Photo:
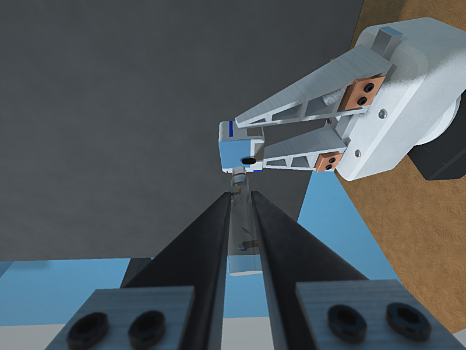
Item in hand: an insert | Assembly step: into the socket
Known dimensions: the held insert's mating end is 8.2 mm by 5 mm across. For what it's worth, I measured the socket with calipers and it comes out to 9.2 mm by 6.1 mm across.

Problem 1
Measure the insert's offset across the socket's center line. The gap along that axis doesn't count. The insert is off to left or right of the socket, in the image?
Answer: Left

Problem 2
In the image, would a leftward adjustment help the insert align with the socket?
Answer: No

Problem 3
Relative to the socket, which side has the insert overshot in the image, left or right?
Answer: Left

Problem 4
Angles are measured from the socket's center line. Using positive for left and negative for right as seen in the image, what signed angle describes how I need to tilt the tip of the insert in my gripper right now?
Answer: -2°

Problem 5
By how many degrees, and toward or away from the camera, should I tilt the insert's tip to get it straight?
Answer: 3 degrees, away from the camera.
